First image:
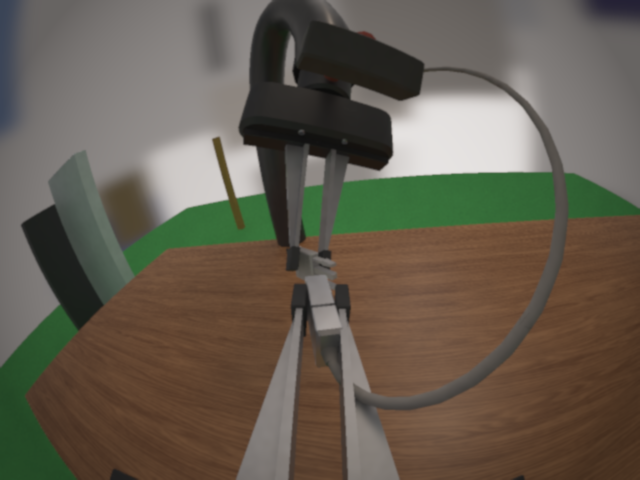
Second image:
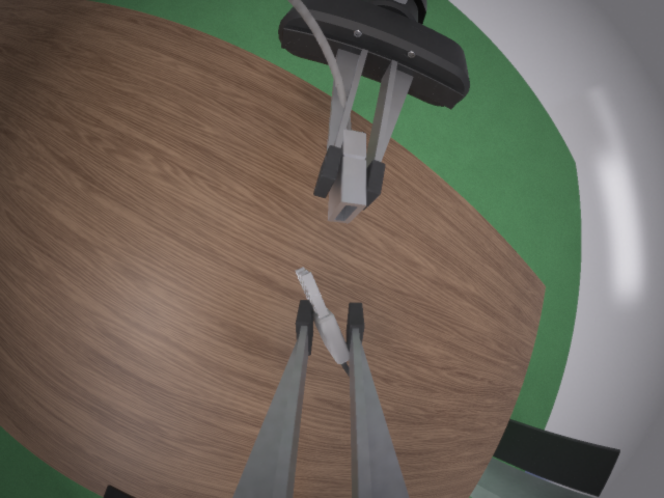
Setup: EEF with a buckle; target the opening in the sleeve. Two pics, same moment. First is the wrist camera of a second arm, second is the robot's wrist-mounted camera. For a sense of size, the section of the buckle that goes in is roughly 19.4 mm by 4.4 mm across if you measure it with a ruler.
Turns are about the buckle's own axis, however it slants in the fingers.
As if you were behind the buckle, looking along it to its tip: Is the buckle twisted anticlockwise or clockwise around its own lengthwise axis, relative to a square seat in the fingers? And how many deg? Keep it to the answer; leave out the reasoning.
clockwise, 18.7°

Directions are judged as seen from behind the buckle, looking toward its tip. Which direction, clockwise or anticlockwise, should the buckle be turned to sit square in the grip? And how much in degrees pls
anticlockwise, 18.7°
